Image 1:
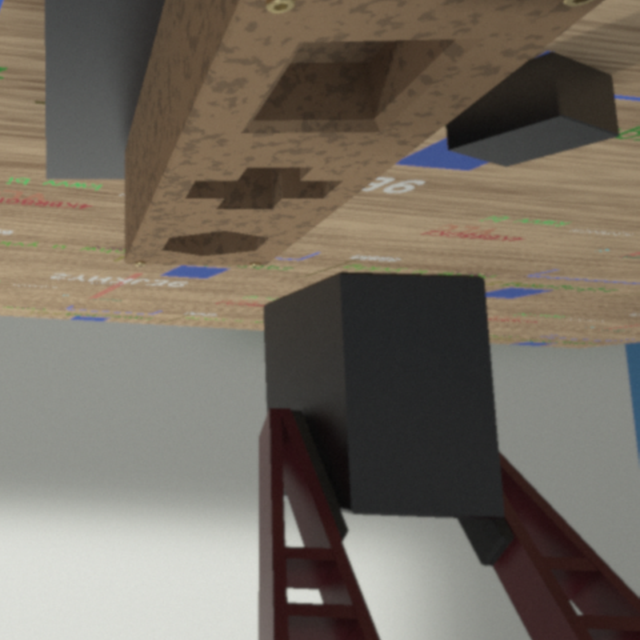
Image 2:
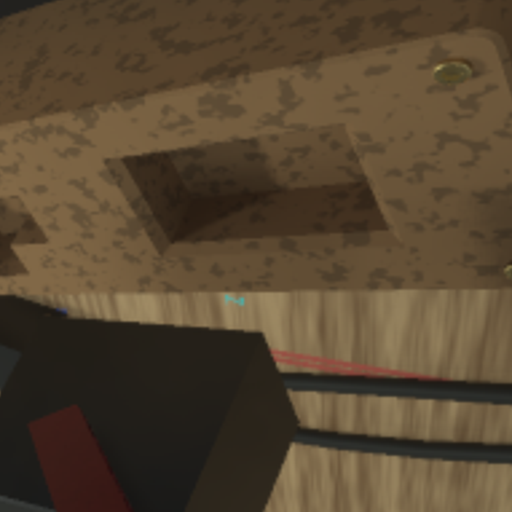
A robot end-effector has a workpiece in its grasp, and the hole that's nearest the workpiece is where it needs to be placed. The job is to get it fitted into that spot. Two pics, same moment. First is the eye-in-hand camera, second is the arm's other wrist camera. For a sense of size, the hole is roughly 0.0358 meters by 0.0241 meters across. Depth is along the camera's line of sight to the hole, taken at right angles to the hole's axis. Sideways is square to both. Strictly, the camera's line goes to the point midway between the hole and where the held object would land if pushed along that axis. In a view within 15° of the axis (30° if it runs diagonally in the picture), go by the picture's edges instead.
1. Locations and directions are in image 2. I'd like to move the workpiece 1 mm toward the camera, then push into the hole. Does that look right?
No. Turn the workpiece 5 deg counterclockwise, as seen from its tail end. Then make that move, and push it straight in.
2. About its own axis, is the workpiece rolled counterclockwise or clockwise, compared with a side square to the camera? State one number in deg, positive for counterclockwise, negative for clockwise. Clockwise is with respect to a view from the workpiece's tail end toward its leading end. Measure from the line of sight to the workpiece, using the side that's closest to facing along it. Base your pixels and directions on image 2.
29
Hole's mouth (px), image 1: (344, 92)
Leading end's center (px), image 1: (360, 290)
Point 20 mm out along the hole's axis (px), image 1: (350, 196)
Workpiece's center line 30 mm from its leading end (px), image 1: (369, 463)
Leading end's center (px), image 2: (164, 363)
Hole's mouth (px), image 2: (242, 199)
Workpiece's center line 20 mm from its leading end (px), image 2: (118, 460)
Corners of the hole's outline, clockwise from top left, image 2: (116, 165), (340, 133), (386, 238), (166, 250)
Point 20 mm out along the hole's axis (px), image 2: (203, 282)
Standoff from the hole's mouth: 37 mm
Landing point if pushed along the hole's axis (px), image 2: (239, 204)
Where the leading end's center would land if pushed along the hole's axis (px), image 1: (348, 94)
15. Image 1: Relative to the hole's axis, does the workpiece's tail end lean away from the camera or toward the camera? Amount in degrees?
Away, 1 deg
